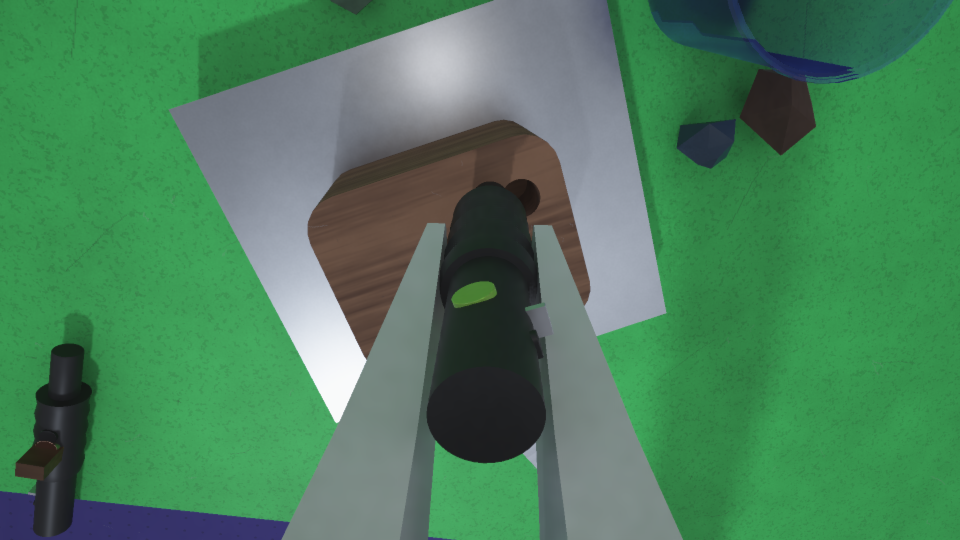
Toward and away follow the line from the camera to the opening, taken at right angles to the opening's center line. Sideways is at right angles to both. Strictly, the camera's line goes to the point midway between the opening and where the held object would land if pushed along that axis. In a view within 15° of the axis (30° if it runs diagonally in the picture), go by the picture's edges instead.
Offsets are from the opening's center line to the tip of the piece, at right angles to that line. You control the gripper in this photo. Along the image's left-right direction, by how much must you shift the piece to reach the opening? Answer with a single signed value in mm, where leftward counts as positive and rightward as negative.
-7.4 mm

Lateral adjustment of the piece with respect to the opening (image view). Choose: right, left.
Right

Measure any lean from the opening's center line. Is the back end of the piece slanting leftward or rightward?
It slants leftward.

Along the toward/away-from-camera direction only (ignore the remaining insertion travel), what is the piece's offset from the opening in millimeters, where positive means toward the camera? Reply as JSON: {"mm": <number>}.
{"mm": 5.2}
